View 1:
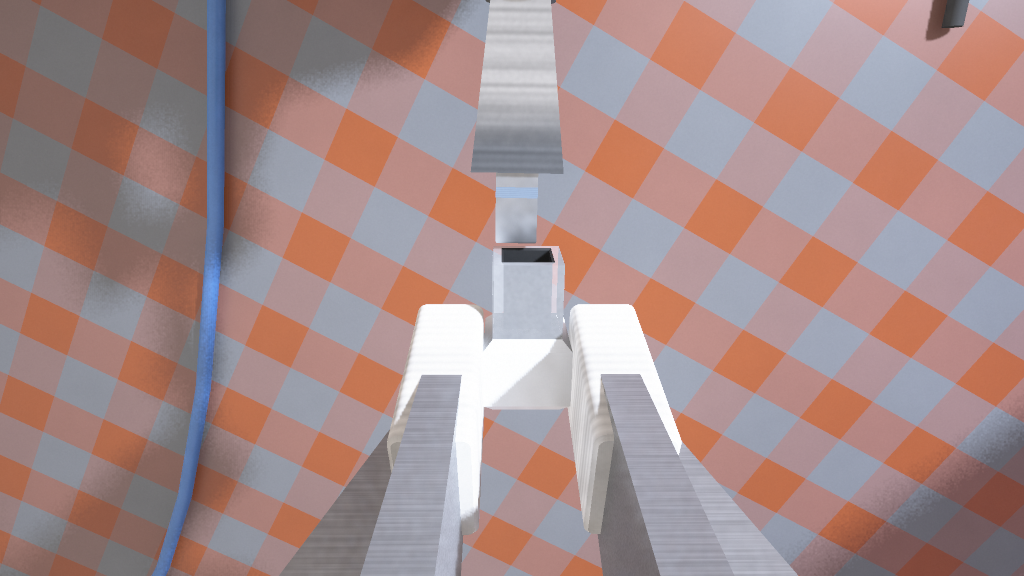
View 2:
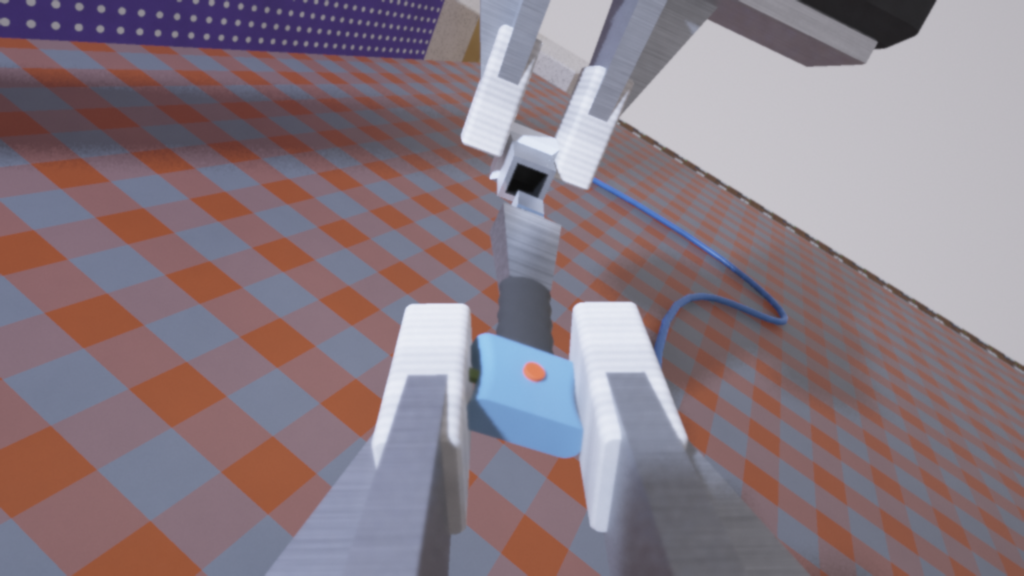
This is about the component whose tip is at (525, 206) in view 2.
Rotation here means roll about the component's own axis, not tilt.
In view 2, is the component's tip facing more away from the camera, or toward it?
Away
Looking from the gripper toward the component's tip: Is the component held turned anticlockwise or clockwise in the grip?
Clockwise
